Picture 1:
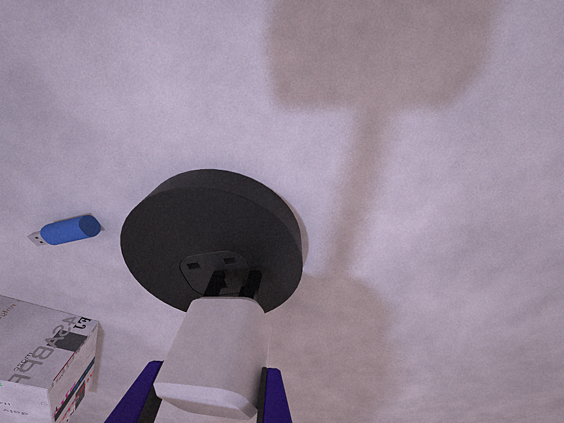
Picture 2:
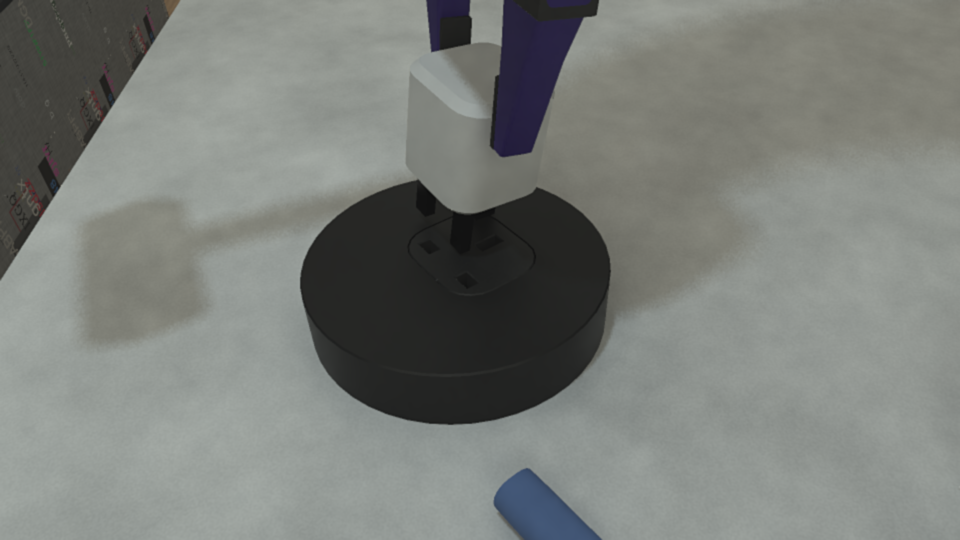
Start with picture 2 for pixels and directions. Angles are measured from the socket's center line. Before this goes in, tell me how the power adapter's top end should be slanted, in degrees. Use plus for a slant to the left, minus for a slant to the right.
+8.0°
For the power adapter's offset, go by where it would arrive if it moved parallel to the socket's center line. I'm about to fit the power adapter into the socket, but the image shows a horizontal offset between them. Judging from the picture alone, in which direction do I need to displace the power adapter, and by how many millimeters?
Right, 1.6 mm.
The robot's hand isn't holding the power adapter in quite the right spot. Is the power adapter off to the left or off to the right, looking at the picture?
It's off to the left.
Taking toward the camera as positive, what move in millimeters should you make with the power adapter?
15.3 mm
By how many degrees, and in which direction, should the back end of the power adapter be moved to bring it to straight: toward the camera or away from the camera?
2.9°, away from the camera
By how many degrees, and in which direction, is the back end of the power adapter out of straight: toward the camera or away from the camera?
2.9°, toward the camera
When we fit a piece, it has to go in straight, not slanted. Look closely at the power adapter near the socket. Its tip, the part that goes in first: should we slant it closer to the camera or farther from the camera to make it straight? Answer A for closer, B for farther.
A
